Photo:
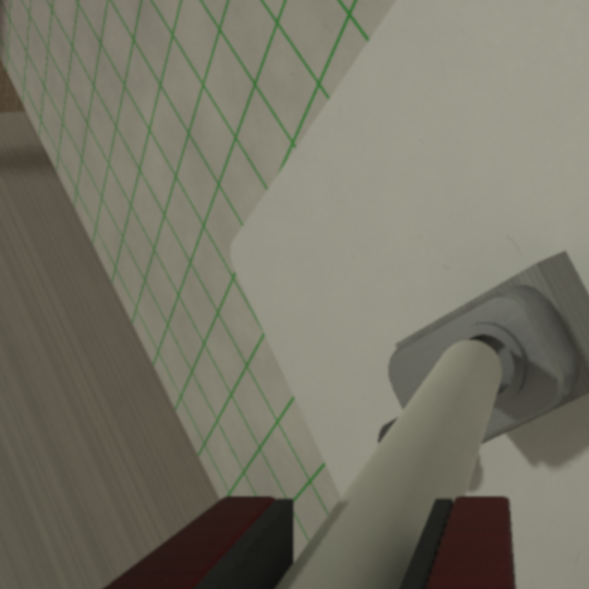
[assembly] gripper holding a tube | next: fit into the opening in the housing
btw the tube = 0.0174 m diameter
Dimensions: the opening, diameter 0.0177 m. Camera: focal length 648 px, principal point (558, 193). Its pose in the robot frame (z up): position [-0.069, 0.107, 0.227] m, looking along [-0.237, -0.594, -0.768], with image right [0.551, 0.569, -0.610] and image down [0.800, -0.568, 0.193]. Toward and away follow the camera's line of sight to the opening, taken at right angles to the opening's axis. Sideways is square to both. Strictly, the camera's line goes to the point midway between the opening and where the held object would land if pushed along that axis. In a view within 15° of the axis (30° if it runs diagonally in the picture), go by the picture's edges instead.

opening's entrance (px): (485, 365)
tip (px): (469, 372)
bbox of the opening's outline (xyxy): [458, 334, 513, 396]
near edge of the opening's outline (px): (509, 351)
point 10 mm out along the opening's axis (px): (468, 375)
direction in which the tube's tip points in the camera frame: [0.00, 0.00, 1.00]
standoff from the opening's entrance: 9.4 mm
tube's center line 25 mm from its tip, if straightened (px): (418, 402)
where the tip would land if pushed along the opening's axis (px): (486, 362)
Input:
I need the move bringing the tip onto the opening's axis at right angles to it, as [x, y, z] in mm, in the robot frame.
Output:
[0.6, -0.5, 0.1]
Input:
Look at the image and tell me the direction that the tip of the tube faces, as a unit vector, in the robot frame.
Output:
[-0.24, -0.59, -0.77]
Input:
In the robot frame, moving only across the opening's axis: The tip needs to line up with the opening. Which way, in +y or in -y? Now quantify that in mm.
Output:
0.5 mm -y
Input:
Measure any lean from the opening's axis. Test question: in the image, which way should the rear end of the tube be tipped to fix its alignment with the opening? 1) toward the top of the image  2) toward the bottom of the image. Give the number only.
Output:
1
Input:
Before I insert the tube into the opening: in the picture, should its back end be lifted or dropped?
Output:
Lifted
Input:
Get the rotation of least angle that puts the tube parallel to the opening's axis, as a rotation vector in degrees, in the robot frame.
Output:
[18, -11, 3]
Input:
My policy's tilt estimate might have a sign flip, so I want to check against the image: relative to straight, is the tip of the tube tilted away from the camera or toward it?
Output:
The tip is tilted away from the camera.
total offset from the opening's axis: 0.8 mm
